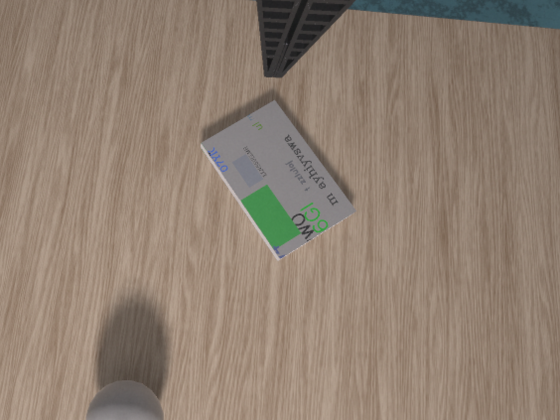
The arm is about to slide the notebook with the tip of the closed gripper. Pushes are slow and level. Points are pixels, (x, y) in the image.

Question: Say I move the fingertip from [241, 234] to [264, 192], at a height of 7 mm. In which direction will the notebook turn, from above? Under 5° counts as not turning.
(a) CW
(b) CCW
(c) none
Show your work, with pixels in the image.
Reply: In the image, it goes mostly up.
The center of mass is at [276, 178].
The push's line passes through the center of mass.
Pushing up, through the center of mass, slides it with almost no turn.
Answer: c
